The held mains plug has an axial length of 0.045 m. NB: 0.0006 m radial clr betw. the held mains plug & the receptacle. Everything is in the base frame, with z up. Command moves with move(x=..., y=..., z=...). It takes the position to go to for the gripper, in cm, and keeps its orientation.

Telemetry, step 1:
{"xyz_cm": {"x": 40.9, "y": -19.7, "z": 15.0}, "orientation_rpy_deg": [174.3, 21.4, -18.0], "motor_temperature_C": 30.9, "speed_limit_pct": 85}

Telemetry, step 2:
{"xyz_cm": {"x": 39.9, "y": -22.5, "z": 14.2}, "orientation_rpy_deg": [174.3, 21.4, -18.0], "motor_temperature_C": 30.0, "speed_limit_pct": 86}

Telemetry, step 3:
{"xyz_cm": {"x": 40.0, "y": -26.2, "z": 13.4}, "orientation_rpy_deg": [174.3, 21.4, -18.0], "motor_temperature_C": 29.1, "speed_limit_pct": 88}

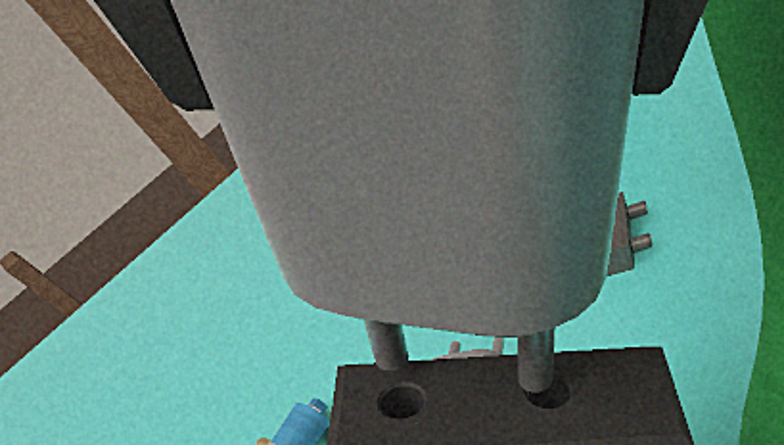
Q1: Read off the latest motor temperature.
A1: 29.1 C
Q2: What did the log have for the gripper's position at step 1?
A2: {"x": 40.9, "y": -19.7, "z": 15.0}
